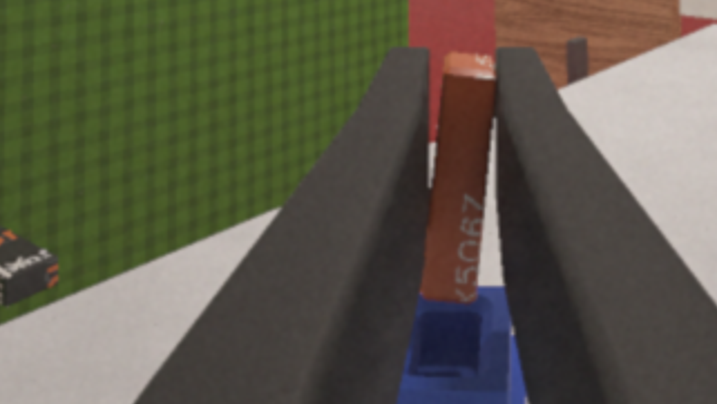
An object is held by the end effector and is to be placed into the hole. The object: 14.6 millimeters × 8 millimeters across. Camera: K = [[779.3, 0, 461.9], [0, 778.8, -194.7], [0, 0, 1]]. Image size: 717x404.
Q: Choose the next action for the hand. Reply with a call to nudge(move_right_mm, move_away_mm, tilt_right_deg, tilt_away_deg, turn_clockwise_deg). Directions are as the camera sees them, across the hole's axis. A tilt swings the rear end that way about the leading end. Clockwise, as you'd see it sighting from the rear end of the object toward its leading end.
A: nudge(-0.3, -3.8, -8, -5, 4)
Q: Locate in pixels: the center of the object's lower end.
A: (447, 281)
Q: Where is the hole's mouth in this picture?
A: (446, 331)
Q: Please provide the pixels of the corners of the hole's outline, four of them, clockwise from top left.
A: (420, 299), (482, 300), (476, 369), (405, 367)
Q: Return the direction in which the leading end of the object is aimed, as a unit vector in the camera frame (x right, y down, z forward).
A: [-0.11, 0.98, -0.15]
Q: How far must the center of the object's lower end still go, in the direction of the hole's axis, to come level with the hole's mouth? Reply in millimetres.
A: 5.0 mm
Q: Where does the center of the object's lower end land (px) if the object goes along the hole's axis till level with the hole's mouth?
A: (448, 316)
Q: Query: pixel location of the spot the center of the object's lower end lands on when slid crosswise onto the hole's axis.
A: (445, 295)
